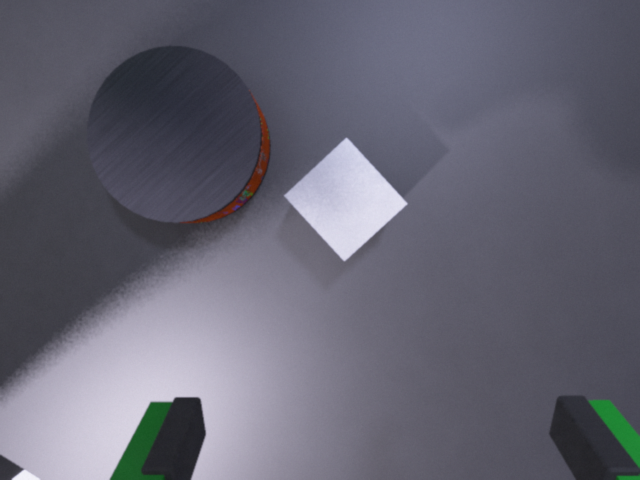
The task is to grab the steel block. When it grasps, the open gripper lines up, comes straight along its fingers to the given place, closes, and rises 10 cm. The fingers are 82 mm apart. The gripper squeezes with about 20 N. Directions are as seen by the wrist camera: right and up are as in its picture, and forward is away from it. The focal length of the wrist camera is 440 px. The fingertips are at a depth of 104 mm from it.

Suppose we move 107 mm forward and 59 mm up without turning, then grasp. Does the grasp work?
Yes

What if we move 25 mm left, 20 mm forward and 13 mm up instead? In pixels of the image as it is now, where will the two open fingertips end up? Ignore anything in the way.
(134, 342) and (423, 340)

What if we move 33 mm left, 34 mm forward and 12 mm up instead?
(128, 334) and (389, 332)
